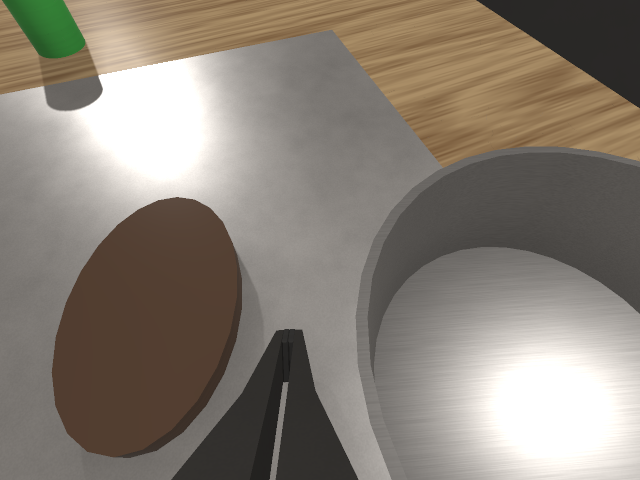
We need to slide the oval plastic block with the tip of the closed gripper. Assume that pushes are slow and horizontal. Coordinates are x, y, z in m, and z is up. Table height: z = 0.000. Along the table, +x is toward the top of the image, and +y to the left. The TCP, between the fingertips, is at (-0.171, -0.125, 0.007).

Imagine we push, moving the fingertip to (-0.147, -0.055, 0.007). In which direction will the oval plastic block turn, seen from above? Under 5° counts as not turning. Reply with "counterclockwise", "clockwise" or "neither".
neither

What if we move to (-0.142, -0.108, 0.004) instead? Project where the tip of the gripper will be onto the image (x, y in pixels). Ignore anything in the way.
(258, 289)

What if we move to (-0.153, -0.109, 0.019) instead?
(252, 299)

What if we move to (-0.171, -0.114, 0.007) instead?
(264, 347)

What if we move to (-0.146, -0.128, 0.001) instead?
(299, 300)
